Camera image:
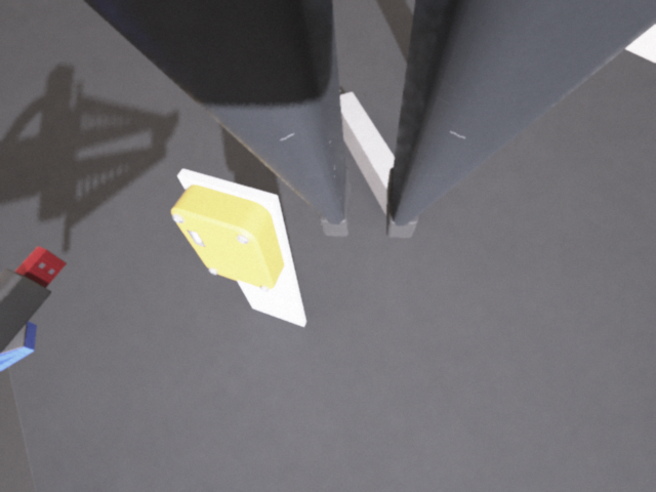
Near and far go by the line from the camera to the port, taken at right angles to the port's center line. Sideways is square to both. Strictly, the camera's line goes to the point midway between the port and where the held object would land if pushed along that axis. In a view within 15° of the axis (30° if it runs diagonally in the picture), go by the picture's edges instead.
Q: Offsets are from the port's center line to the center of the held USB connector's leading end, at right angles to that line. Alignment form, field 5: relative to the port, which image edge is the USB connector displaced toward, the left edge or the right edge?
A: Left edge
